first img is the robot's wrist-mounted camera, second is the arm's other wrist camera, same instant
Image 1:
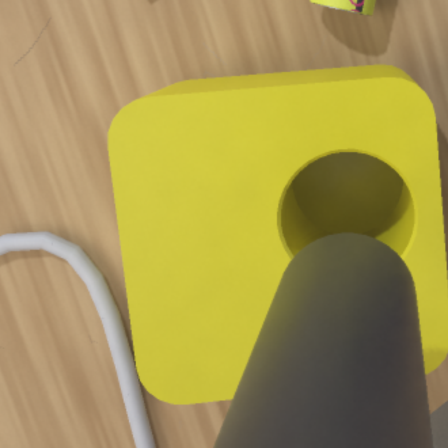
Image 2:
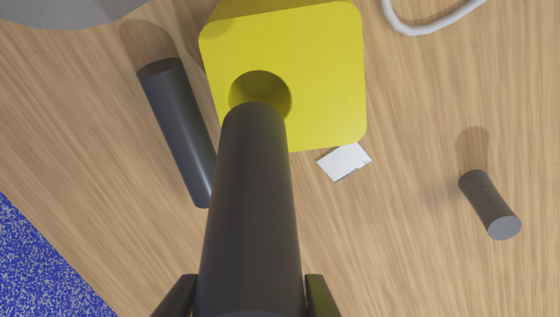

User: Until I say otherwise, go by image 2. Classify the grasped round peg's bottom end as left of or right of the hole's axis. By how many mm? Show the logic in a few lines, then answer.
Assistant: Tip at (253, 130), hole at (259, 100)
Gap along the axis ≈ 42.9 mm
Pushed straight in, it lands at (258, 90)
Its miss has a component of 1.8 px left
Scale that way ≈ 1.92 px/mm
Offset = 1.8 / 1.92 = 0.9 mm
Final answer: 0.9 mm left

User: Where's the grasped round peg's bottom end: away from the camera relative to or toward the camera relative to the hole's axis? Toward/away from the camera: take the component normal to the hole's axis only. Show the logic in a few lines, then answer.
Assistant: Image 2: tip at (253, 130), hole at (259, 100)
Image 1: tip at (347, 300), hole at (348, 218)
Let g be the gap along the axis, d the offset away from image 2's camera, and s the offset to the right in image 2
s ≈ -0.9 mm
In image 2 it looks 12.9 mm out along the axis: 0.42 g + 0.91 d = 12.9
In image 1 it looks 16.3 mm out along the axis: 0.24 g - 0.95 d - 0.2 s = 16.3
Solving: g = 43.6 mm, d = -6.0 mm
Final answer: Toward
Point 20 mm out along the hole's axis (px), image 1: (348, 240)
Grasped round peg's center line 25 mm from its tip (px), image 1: (340, 350)
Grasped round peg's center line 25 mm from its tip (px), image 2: (253, 163)
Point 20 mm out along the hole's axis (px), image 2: (257, 118)
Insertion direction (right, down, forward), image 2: [0.00, -0.54, 0.84]
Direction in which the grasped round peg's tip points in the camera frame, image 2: [-0.05, -0.55, 0.84]
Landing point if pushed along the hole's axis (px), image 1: (347, 241)
